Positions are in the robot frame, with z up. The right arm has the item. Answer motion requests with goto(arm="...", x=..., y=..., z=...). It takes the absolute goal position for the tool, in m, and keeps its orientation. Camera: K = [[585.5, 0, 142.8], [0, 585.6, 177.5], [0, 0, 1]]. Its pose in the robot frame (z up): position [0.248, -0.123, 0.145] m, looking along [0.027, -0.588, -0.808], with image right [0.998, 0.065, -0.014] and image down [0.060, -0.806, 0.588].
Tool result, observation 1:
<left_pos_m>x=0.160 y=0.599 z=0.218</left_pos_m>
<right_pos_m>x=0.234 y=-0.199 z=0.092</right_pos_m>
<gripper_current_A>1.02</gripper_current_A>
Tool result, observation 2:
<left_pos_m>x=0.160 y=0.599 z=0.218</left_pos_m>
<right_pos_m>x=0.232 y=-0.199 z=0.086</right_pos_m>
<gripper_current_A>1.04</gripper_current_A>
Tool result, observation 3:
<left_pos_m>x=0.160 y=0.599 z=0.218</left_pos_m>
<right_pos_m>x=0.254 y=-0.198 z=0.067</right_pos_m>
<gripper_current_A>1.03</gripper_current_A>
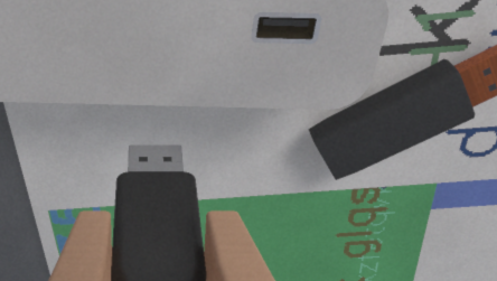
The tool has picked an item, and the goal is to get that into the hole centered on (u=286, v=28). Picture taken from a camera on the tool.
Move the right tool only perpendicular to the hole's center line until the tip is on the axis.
goto(arm="right", x=0.280, y=-0.170, z=0.067)

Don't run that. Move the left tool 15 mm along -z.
goto(arm="left", x=0.160, y=0.599, z=0.203)
